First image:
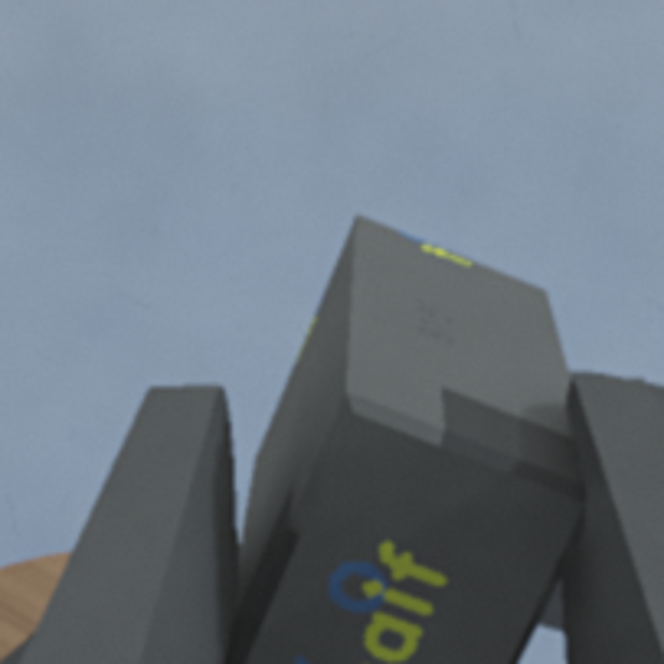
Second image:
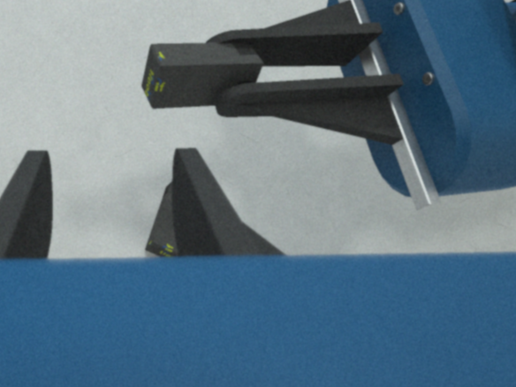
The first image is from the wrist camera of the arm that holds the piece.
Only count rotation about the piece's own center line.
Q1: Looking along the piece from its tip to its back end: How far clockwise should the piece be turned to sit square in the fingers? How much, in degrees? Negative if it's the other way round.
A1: 23.4
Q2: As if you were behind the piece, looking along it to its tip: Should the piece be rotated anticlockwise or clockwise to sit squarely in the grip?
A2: anticlockwise
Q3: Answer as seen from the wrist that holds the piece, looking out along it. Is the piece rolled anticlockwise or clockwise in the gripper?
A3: clockwise
